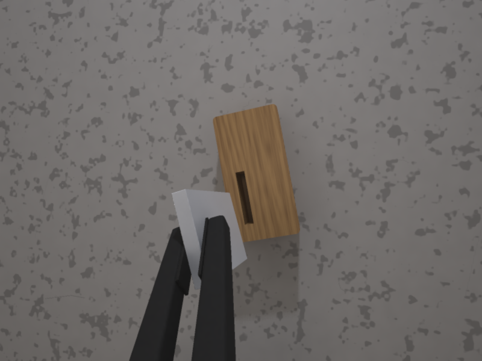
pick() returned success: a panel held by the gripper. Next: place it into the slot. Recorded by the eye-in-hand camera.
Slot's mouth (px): (244, 197)
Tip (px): (233, 226)
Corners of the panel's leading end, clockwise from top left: (219, 195), (229, 192), (247, 258), (236, 261)
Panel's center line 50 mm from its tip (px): (196, 237)
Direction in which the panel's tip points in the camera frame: [0.25, 0.06, 0.97]
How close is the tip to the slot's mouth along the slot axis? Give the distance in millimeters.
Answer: Can't tell exactly when looking along the axis: roughly 34 to 57 mm. A look from the side would settle it.
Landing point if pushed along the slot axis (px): (246, 218)
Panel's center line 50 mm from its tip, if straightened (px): (207, 241)
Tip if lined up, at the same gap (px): (230, 199)
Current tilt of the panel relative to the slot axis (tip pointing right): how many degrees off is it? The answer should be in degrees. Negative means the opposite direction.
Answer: 5
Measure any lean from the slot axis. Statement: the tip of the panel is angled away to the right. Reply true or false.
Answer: true
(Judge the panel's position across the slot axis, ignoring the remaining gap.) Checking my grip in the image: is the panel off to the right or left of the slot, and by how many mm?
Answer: Right, 1.3 mm
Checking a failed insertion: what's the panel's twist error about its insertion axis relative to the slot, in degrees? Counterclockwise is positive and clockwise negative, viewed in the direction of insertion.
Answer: 6°
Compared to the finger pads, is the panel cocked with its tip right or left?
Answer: Right
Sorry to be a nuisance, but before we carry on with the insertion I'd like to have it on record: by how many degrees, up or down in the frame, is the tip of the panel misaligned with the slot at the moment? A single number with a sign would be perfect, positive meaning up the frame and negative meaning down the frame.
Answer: -2°
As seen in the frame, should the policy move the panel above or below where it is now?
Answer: Above
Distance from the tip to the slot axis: 13.9 mm
